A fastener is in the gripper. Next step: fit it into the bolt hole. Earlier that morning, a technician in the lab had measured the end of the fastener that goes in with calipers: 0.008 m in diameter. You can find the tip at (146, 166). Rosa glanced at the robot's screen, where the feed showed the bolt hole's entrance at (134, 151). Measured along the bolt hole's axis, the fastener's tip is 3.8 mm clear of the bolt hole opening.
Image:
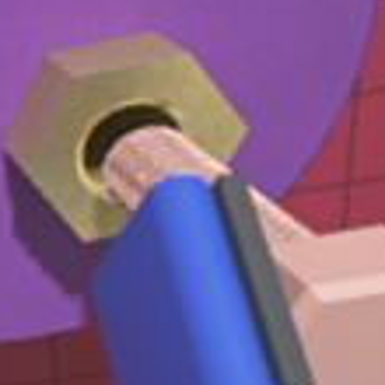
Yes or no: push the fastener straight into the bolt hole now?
Yes. It's lined up and straight, so push it straight in.
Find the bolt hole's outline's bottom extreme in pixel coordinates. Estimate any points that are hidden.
(122, 194)
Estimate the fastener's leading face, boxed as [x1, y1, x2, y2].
[102, 126, 191, 205]
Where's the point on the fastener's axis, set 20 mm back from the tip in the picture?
(249, 257)
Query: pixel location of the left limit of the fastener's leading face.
(103, 164)
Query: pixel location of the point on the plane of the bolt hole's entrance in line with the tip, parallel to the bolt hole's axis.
(131, 152)
